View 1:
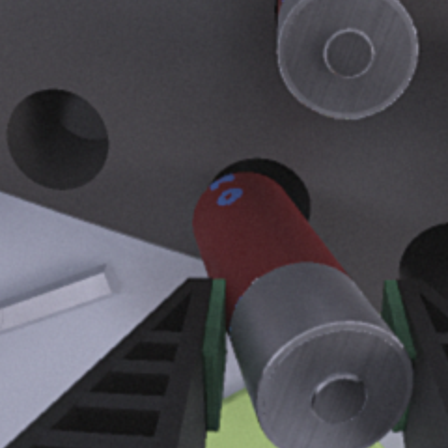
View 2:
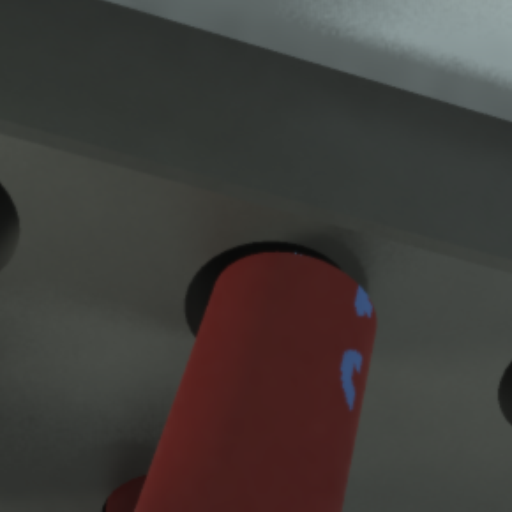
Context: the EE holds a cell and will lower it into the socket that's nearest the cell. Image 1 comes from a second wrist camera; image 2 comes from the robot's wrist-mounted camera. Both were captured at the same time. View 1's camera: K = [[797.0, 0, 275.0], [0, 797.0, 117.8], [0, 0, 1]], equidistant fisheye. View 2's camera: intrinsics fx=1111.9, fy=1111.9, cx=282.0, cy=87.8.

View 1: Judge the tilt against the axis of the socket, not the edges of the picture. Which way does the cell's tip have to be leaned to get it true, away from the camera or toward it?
Toward
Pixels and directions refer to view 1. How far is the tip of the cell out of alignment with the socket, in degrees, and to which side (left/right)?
11.7 degrees, left
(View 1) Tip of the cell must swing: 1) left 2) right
2
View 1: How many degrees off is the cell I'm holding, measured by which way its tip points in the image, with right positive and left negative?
-11.7°
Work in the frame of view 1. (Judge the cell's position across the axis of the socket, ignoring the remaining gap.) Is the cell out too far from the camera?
Yes
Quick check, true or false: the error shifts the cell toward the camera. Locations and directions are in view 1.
False
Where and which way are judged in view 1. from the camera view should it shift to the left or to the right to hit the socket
to the right
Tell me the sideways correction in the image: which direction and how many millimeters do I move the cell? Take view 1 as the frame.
Right, 2.8 mm
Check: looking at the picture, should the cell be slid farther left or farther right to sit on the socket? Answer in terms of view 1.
Farther right
